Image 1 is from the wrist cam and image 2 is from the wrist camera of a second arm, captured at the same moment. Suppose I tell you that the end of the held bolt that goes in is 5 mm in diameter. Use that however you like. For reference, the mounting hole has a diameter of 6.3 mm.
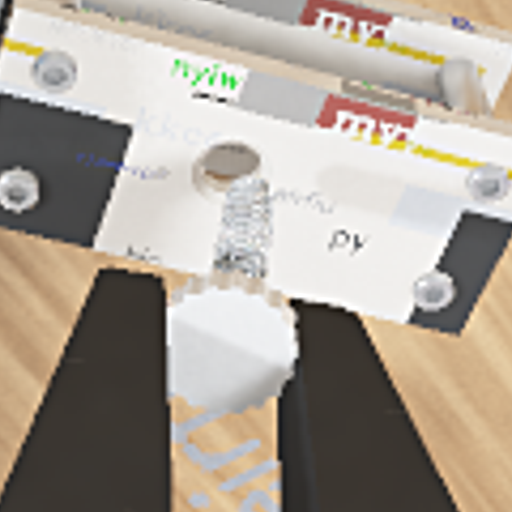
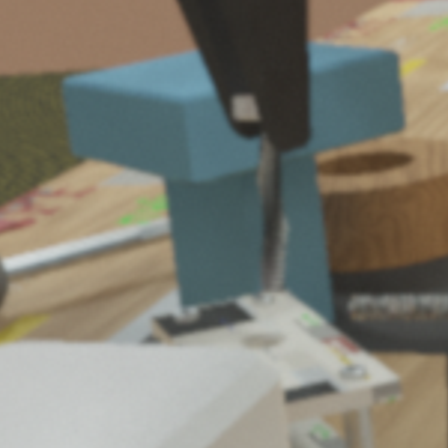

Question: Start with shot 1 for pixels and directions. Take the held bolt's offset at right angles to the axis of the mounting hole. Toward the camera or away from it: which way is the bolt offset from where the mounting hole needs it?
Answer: Toward
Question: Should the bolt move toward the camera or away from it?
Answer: away
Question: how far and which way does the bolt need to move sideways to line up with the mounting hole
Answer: 2 mm left
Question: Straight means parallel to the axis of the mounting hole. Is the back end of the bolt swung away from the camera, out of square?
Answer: No
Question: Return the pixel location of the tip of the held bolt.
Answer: (251, 196)
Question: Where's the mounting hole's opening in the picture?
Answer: (231, 173)
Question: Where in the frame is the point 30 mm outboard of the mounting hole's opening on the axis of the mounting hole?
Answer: (249, 360)
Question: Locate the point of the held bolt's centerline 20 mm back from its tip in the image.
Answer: (236, 283)
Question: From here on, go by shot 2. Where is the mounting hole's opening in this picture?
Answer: (262, 340)
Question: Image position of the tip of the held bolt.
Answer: (274, 294)
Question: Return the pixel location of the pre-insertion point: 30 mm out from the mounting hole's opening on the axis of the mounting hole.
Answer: (241, 168)
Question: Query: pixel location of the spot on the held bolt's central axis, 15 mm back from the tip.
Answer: (272, 205)
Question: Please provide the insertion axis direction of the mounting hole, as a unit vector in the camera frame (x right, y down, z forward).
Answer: [0.13, 0.96, 0.25]
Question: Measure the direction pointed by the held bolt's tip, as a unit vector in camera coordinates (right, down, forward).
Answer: [0.03, 1.00, 0.03]
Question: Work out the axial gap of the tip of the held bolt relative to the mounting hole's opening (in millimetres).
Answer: 8
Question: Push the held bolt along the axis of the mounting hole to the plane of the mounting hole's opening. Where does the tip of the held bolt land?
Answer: (279, 338)
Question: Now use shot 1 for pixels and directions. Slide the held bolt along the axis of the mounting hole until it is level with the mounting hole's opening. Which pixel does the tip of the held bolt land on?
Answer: (247, 153)
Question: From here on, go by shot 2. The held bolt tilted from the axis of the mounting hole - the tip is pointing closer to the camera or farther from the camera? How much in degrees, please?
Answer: 13 deg closer
